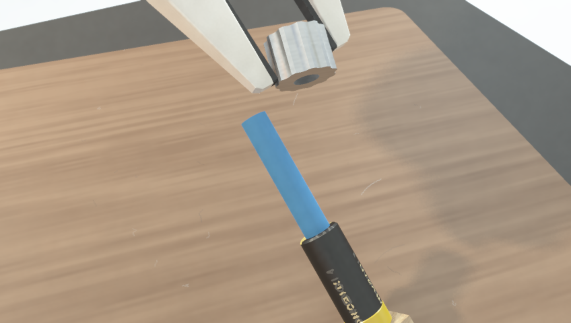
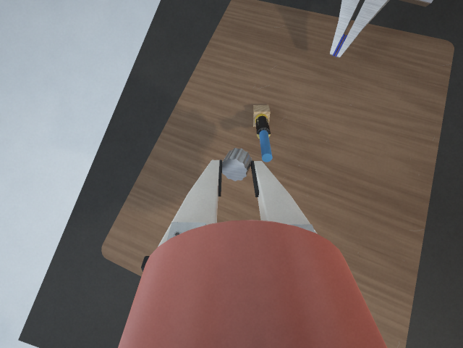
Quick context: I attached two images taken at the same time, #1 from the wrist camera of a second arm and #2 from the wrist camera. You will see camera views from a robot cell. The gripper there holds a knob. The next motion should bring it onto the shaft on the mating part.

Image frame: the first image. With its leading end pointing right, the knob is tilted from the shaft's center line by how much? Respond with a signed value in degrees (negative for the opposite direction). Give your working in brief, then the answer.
Leading end at (306, 79)
10 mm back along its center line: (298, 51)
If it were straight, that would be at (291, 53)
The difference has a component of 7.3 px right
At about 3.07 px/mm, that's 7.3 / 3.07 = 2.4 mm
Its tail end leans asin(2.4 / 10) = 14° that way, so its leading end points left
Final answer: -14
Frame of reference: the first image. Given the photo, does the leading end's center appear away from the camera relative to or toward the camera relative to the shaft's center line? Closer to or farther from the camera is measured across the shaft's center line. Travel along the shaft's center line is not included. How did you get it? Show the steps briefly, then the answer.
The first image: leading end at (306, 79), shaft at (253, 118)
The second image: leading end at (239, 159), shaft at (267, 157)
Let g be the gap along the axis, d the offset away from the first image's camera, and s the offset to the right in the first image
s ≈ 20.6 mm
In the first image it looks 2.4 mm out along the axis: 0.99 g - 0.15 d + 0.01 s = 2.4
In the second image it looks -2.4 mm out along the axis: 0.58 g + 0.65 d - 0.49 s = -2.4
Solving: g = 3.5 mm, d = 8.7 mm
Final answer: away
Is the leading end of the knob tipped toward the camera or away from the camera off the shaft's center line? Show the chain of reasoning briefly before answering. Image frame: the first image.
Leading end at (306, 79)
10 mm back along its center line: (298, 51)
If it were straight, that would be at (291, 53)
The difference has a component of 0.7 px away from the camera
At about 0.79 px/mm, that's 0.7 / 0.79 = 0.9 mm
Its tail end leans asin(0.9 / 10) = 5° that way, so its leading end points toward the camera
Final answer: toward
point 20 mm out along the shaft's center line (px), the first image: (221, 62)
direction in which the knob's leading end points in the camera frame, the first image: [0.26, 0.96, -0.11]
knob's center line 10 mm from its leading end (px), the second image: (235, 166)
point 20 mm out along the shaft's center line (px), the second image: (269, 173)
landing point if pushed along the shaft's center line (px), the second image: (239, 156)
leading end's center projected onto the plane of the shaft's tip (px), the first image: (311, 89)
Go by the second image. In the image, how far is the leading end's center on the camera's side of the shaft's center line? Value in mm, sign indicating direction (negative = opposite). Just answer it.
2.9
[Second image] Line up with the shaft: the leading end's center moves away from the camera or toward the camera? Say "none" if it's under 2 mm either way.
away
